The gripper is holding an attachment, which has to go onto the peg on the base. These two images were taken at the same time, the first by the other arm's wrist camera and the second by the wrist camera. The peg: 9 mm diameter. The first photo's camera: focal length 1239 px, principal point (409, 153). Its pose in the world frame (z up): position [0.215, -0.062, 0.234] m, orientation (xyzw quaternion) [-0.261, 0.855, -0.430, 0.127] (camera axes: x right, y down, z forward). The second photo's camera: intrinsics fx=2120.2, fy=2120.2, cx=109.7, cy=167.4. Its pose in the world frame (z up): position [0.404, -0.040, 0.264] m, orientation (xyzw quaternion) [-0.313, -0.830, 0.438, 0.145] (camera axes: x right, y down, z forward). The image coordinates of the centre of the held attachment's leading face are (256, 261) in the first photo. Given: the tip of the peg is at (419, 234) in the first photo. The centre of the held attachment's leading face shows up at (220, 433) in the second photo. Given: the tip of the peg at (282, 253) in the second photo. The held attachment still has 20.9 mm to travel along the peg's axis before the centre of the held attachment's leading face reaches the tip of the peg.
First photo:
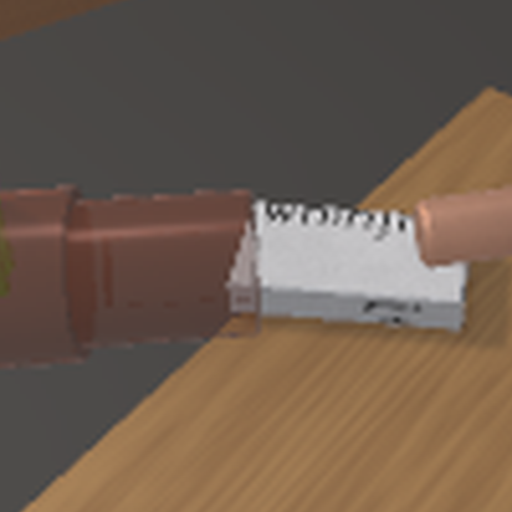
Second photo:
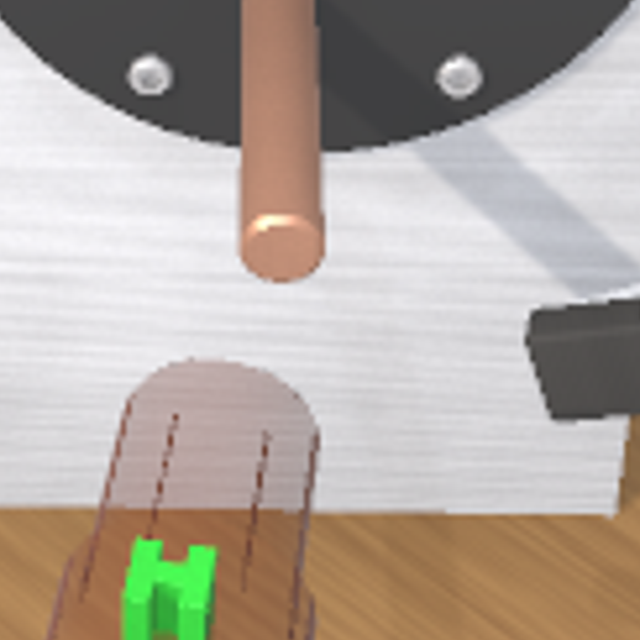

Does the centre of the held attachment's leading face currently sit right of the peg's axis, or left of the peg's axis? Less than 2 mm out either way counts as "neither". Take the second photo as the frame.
Left

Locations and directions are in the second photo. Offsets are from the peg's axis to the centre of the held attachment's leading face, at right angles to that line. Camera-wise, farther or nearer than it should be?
Farther

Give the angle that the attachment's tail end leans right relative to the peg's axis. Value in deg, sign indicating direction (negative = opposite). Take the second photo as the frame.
-7

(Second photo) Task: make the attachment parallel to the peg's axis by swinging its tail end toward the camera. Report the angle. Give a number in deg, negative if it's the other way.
0
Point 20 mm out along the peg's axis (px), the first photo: (265, 256)
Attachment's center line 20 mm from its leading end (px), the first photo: (103, 272)
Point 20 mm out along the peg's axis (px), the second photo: (284, 380)
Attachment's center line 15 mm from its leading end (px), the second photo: (199, 543)
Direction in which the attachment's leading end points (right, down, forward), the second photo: [0.17, -0.58, 0.80]
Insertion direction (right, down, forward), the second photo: [0.06, -0.58, 0.82]
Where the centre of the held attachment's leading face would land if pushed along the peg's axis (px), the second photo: (223, 298)
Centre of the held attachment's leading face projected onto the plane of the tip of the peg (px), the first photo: (409, 240)

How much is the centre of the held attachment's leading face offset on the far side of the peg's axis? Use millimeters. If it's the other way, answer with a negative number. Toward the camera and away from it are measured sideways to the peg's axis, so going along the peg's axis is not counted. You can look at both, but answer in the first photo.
8.6
